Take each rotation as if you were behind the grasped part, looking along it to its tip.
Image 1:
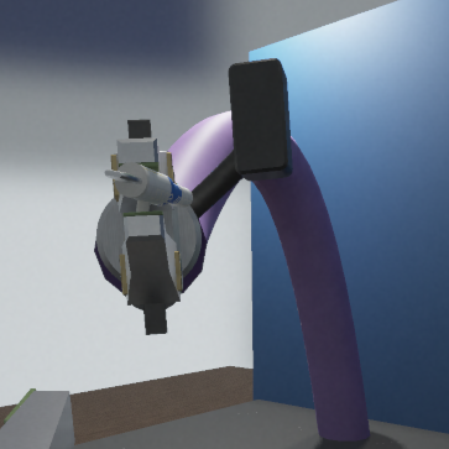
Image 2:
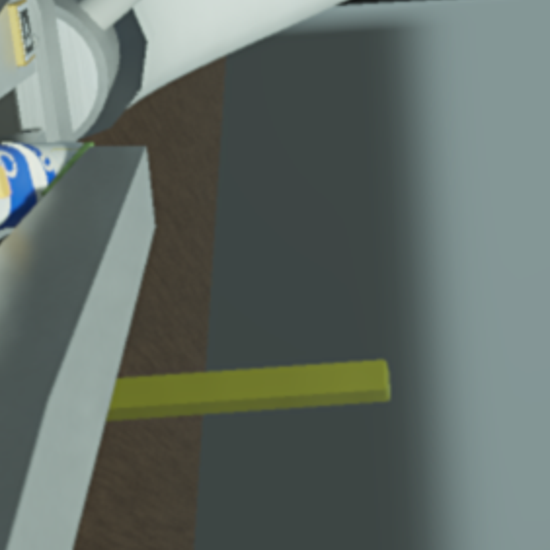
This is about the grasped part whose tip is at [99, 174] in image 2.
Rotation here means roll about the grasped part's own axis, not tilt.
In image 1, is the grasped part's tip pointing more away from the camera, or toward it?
Toward
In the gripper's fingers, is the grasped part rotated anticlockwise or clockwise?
Anticlockwise
